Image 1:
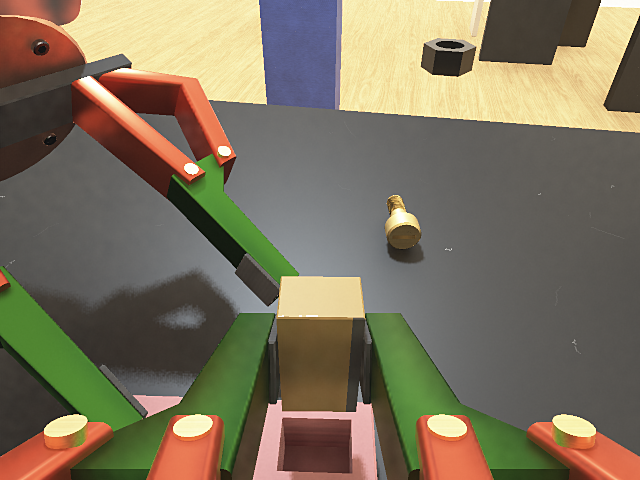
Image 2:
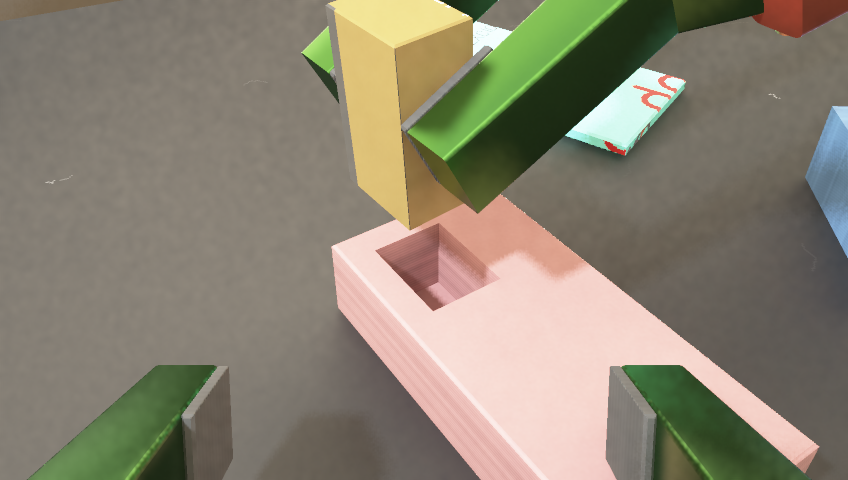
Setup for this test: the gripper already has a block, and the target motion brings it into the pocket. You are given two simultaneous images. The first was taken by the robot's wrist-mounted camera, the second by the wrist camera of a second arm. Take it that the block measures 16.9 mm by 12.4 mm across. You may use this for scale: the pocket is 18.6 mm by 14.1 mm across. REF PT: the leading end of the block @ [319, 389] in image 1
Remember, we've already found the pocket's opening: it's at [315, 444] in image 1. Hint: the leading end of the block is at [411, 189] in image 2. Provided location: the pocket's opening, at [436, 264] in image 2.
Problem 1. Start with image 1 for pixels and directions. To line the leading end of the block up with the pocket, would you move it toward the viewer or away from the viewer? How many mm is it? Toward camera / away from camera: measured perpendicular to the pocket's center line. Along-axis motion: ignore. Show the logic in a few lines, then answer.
Image 1: bottom at [319, 389], pocket at [315, 444]
Image 2: bottom at [411, 189], pocket at [436, 264]
Let g be the gap along the axis, d the offset away from image 1's camera, and s the offset to the right in image 1
s ≈ 0.9 mm
In image 1 it looks 12.0 mm out along the axis: 0.45 g + 0.89 d - 0.01 s = 12.0
In image 2 it looks 11.9 mm out along the axis: 0.75 g - 0.41 d + 0.53 s = 11.9
Solving: g = 17.7 mm, d = 4.5 mm
Answer: toward, 4.5 mm
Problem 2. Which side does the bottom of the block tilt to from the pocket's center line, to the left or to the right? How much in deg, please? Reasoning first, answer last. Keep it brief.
Bottom at [319, 389]
30 mm back along its center line: [320, 296]
If it were straight, that would be at [319, 302]
The difference has a component of 1.9 px to the right
At about 5.01 px/mm, that's 1.9 / 5.01 = 0.4 mm
Its upper end leans asin(0.4 / 30) = 1° that way, so its bottom points to the left
Answer: left, 1 degree
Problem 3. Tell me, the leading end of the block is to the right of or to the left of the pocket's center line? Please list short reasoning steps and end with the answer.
Bottom at [319, 389], pocket at [315, 444]
Gap along the axis ≈ 17.7 mm
Pushed straight in, it lands at [319, 427]
Its miss has a component of 3.6 px to the right
Scale that way ≈ 3.84 px/mm
Offset = 3.6 / 3.84 = 0.9 mm
Answer: right
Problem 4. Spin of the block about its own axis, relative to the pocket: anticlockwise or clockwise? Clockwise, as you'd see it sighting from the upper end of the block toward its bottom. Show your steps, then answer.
Across its bottom, its midline runs from [283, 389] to [354, 389]
Matched to the pocket, that would run from [284, 388] to [354, 390]
So it's rolled about 2° anticlockwise
Answer: anticlockwise
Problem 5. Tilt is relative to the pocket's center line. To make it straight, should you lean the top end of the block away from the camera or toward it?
toward
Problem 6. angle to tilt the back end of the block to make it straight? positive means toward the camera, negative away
+3°
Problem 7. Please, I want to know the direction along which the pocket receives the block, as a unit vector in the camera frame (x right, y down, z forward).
[0.00, 0.78, 0.62]
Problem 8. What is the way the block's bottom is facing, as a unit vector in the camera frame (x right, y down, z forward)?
[-0.01, 0.81, 0.58]
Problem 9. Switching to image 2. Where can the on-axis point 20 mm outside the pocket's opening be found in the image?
[436, 170]
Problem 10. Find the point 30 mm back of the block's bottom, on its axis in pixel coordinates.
[396, 11]
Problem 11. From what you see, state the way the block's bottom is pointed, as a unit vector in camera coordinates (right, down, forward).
[0.06, 0.75, 0.66]
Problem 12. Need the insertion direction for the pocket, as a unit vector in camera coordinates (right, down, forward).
[0.01, 0.77, 0.64]
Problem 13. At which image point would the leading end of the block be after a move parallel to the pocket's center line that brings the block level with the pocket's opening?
[412, 271]
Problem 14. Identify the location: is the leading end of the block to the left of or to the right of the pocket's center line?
left
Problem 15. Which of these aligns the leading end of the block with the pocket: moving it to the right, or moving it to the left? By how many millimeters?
right, 4.1 mm
